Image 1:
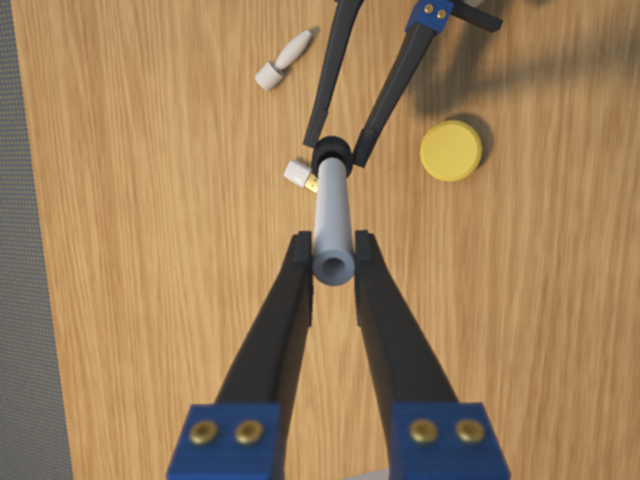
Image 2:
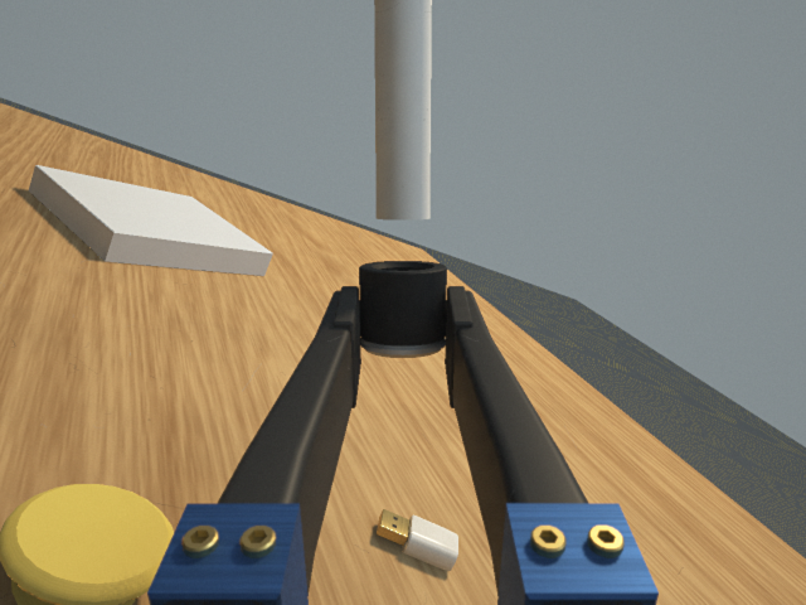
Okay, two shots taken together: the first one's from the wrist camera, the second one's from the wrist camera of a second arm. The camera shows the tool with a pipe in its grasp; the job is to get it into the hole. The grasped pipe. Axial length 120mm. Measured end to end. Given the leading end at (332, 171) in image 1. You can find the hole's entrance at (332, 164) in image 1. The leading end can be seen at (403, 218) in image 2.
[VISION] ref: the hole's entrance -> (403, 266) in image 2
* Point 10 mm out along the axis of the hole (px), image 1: (332, 169)
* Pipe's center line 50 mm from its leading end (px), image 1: (332, 200)
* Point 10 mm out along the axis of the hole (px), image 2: (403, 231)
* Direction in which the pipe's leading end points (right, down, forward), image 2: [0.00, 0.98, 0.20]
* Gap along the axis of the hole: 13.7 mm
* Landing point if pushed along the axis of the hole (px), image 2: (403, 266)
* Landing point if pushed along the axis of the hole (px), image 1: (332, 164)
